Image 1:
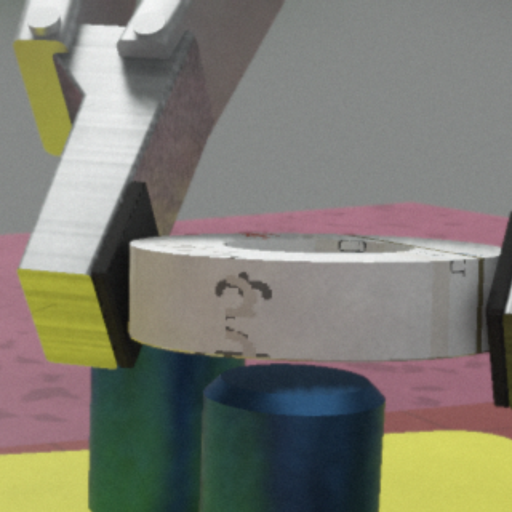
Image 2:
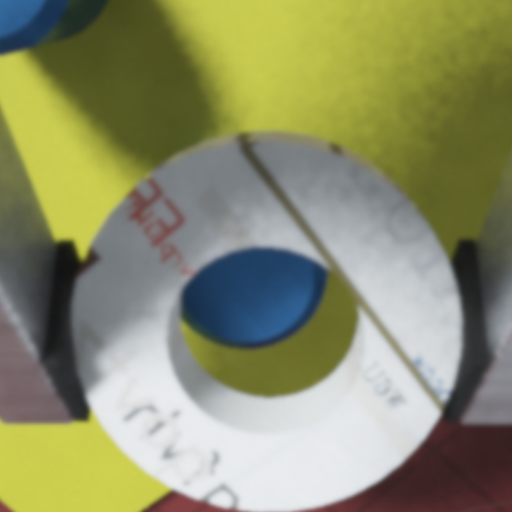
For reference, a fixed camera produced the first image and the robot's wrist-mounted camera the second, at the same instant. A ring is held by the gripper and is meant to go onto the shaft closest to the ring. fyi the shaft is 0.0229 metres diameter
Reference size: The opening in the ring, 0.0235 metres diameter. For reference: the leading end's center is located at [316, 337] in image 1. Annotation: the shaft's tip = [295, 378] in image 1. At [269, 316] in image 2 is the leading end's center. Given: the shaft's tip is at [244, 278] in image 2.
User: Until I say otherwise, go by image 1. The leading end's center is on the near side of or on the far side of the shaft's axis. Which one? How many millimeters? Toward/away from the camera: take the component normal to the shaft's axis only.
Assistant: Near side, 3.8 mm
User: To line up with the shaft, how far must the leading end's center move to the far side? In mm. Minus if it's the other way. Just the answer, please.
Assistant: 3.8
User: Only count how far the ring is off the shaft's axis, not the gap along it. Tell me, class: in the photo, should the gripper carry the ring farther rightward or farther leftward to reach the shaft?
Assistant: It should carry it farther leftward.
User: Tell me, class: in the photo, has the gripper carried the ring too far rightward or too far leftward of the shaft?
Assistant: It has carried it too far rightward.
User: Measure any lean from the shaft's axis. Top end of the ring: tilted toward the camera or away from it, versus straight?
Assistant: Away
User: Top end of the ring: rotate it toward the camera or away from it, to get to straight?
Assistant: Toward
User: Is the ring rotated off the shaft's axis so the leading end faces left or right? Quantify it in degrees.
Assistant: Right, 1°
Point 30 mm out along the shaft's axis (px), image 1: [306, 138]
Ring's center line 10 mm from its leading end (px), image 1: [318, 256]
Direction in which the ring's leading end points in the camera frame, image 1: [-0.02, 0.99, 0.14]
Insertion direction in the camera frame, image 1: [-0.04, 0.98, 0.21]
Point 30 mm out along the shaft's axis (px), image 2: [237, 373]
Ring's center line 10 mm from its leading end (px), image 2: [265, 341]
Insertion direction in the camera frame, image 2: [-0.02, -0.49, 0.87]
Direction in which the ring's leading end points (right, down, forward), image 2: [0.03, -0.43, 0.90]
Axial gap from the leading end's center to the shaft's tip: 6.1 mm
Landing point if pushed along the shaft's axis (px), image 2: [268, 299]
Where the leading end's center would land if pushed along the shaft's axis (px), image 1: [314, 386]
